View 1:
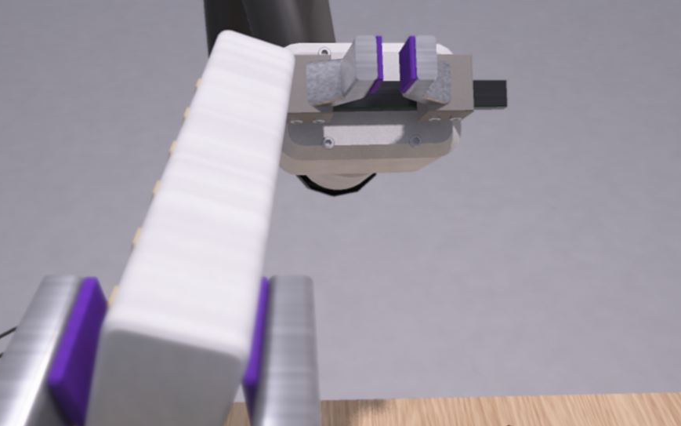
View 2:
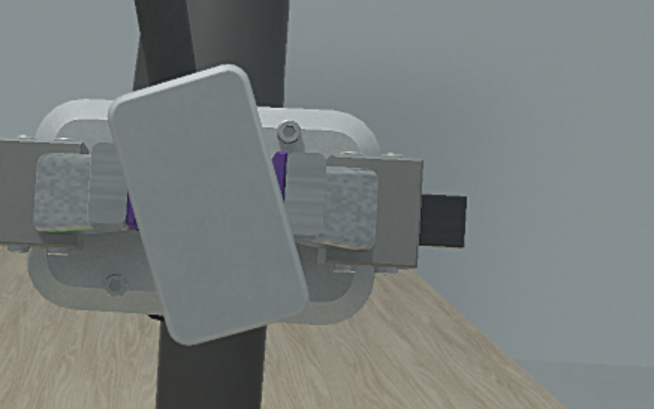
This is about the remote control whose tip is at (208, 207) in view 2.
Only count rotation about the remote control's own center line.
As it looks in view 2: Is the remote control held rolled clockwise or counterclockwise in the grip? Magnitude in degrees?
Counterclockwise, 19°
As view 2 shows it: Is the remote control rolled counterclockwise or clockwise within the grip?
Counterclockwise
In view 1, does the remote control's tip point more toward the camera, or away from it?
Away
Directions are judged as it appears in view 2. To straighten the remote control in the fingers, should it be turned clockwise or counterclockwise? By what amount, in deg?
Clockwise, 19°
